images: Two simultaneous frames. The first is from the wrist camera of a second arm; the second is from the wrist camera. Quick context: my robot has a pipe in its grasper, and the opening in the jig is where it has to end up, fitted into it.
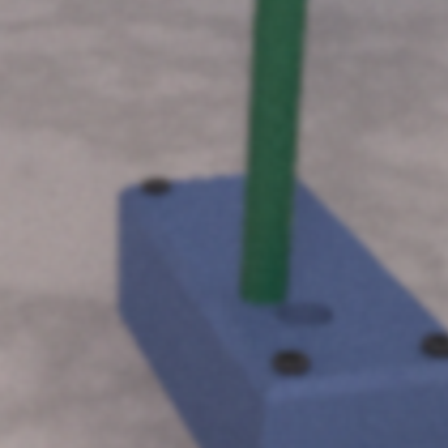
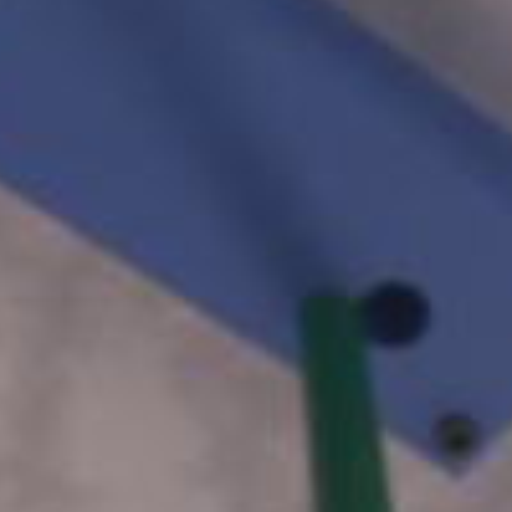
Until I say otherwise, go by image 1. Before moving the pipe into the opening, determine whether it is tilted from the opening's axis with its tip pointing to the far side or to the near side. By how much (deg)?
Far side, 1°

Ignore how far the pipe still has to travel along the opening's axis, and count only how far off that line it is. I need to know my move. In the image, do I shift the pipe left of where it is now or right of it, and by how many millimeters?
Right of it, 6 mm

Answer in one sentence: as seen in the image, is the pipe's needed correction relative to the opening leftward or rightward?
Its needed correction is rightward.

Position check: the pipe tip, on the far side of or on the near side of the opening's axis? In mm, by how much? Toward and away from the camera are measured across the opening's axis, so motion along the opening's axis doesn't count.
Far side, 4 mm
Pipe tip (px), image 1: (263, 294)
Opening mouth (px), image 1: (303, 314)
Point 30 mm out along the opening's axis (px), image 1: (316, 122)
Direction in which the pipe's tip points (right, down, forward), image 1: [0.06, 0.88, 0.47]
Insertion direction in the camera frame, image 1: [0.06, 0.89, 0.45]
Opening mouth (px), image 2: (393, 315)
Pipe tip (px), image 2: (328, 319)
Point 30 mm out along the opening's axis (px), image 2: (417, 454)
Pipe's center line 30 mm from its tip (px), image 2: (346, 462)
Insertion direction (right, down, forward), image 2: [-0.03, -0.62, 0.78]
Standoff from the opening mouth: 1 mm
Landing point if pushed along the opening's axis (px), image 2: (328, 315)
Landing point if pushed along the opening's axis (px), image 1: (263, 300)
